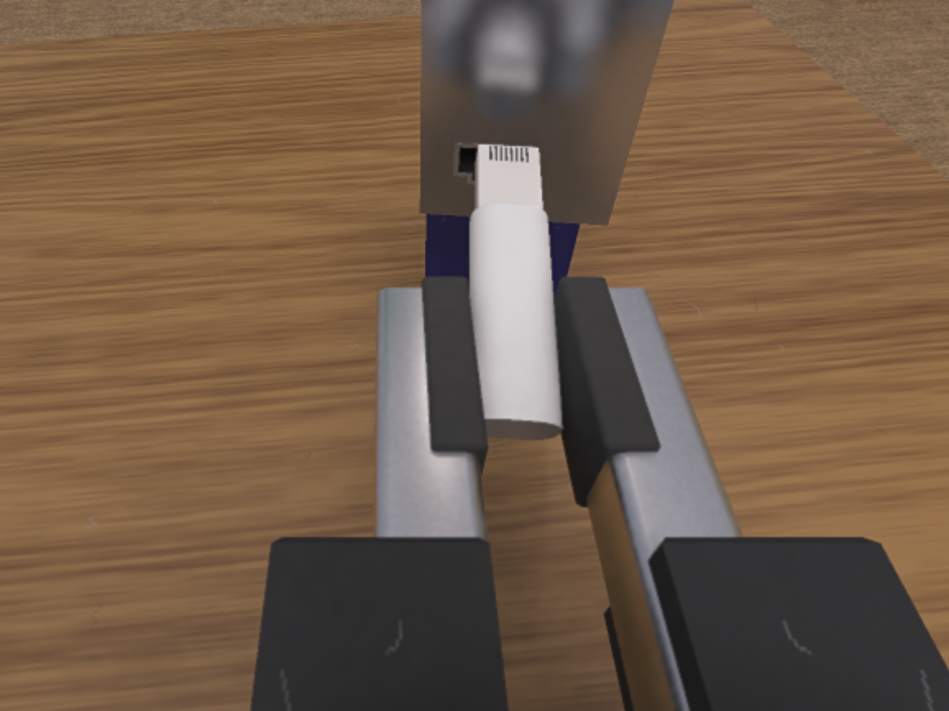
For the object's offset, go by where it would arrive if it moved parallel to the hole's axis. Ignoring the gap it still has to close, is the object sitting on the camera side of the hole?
Yes

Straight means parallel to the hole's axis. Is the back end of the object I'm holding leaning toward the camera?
No.

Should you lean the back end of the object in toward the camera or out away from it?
toward

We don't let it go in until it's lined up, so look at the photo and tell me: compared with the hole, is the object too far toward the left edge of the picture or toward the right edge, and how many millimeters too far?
Toward the right edge, 4.1 mm
